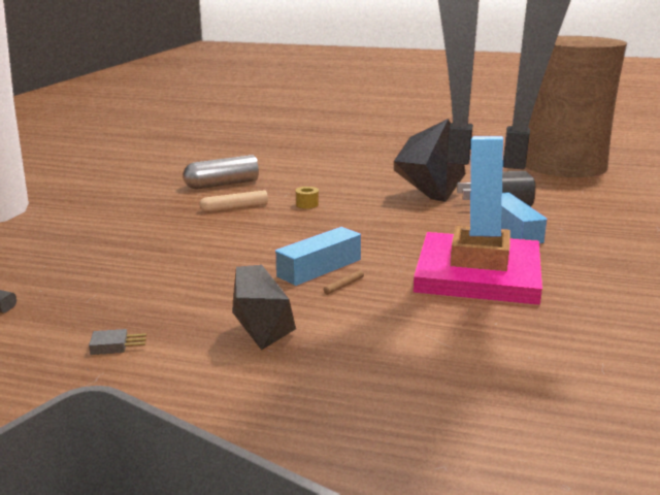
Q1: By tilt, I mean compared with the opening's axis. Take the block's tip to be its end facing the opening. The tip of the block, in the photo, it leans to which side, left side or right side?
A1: right

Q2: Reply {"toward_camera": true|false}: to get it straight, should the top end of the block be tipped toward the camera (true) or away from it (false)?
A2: {"toward_camera": true}

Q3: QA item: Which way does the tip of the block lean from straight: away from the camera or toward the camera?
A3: The tip leans 9.7° toward the camera.

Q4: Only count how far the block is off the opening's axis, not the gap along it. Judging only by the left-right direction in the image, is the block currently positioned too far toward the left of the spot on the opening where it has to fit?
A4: No

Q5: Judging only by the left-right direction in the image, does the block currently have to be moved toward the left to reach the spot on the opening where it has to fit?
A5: Yes

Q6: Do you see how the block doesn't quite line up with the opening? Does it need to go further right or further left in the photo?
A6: It needs to go further left.

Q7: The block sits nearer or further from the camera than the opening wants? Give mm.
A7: Nearer, 4.2 mm.

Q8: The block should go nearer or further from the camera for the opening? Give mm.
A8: Further, 4.2 mm.
